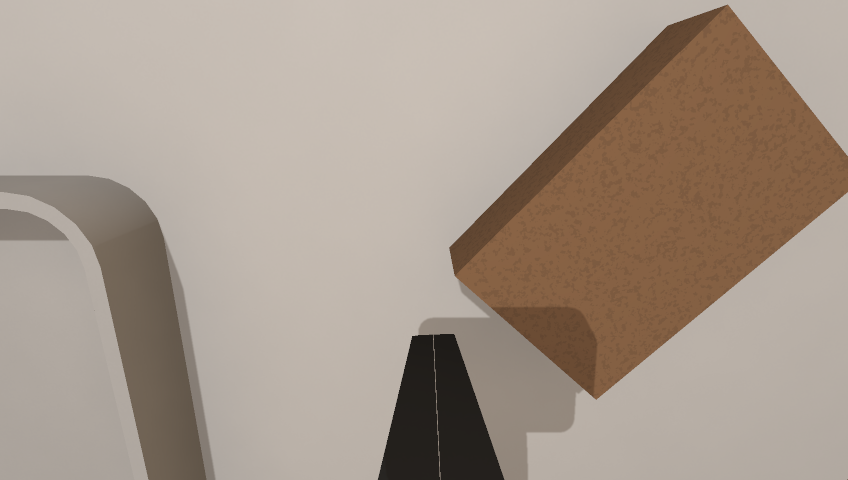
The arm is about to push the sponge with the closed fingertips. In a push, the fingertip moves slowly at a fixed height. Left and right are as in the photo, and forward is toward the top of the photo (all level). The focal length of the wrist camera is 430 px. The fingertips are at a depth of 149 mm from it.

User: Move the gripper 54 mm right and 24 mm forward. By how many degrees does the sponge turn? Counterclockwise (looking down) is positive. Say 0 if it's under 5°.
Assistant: 13

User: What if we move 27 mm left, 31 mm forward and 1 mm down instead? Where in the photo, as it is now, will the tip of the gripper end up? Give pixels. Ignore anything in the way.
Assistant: (352, 254)
